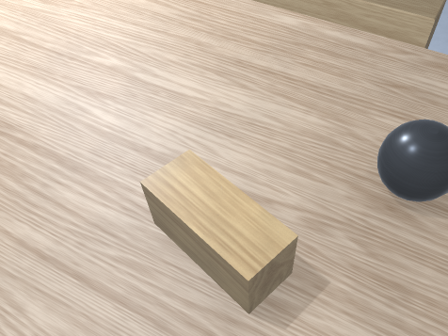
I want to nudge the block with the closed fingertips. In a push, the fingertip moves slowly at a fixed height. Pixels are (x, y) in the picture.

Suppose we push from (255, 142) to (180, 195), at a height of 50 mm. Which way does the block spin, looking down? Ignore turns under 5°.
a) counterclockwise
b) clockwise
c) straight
a
